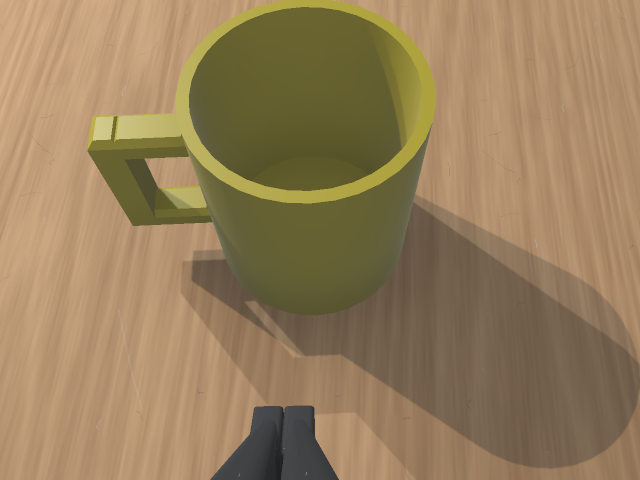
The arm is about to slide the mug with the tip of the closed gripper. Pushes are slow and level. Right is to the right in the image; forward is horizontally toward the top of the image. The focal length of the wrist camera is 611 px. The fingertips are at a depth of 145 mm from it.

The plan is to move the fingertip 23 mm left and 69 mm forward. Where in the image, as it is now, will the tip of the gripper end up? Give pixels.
(211, 178)

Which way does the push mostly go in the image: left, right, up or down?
up

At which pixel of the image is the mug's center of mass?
(291, 182)

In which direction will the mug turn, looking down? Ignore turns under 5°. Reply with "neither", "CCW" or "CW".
CW

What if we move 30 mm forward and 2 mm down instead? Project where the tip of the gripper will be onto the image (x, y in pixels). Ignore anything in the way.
(288, 310)

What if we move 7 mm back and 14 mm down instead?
(288, 464)

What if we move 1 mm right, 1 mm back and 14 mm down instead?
(293, 440)

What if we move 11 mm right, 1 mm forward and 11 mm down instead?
(330, 430)
